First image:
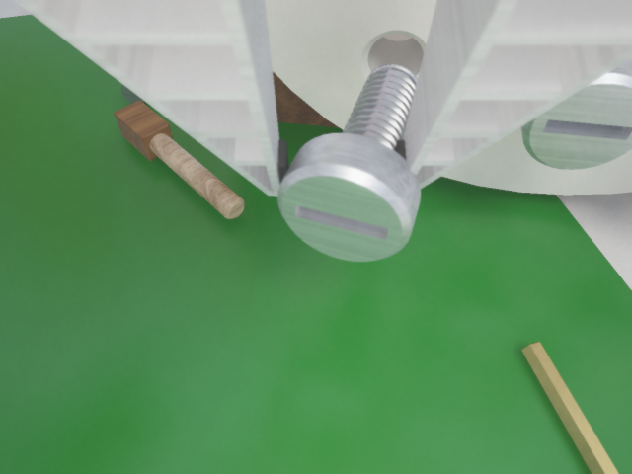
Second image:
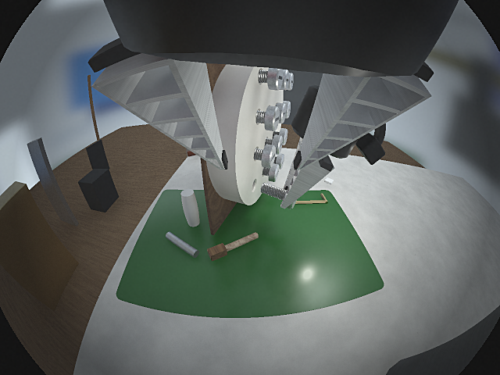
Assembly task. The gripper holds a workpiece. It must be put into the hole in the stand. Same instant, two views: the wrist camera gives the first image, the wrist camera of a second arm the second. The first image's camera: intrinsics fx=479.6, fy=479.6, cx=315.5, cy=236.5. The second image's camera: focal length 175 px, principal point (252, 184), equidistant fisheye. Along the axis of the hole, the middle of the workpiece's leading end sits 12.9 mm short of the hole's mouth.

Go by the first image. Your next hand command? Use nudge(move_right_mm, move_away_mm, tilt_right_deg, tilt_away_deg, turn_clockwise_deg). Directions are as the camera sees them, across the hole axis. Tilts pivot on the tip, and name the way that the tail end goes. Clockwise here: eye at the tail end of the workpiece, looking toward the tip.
nudge(0.0, 0.2, 10, 0, 0)
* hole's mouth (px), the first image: (395, 63)
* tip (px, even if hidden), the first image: (393, 88)
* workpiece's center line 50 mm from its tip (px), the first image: (341, 220)
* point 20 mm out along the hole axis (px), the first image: (391, 104)
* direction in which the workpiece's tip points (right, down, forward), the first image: [0.32, -0.75, 0.58]
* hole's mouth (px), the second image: (254, 185)
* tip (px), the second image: (262, 187)
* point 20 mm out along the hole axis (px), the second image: (267, 188)
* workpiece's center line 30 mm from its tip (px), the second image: (281, 194)
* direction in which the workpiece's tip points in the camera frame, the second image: [-0.87, -0.31, 0.39]
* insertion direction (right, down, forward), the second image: [-0.94, -0.22, 0.26]
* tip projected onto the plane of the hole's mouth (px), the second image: (254, 185)
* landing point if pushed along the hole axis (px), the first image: (395, 62)
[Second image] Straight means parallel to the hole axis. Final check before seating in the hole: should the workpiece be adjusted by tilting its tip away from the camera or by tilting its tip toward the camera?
It should be adjusted by tilting its tip 8° toward the camera.
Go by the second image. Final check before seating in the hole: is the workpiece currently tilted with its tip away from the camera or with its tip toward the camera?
It is tilted with its tip 8° away from the camera.
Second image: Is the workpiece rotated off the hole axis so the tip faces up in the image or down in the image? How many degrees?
up, 6 degrees
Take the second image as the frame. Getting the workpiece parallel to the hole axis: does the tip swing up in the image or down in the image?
down
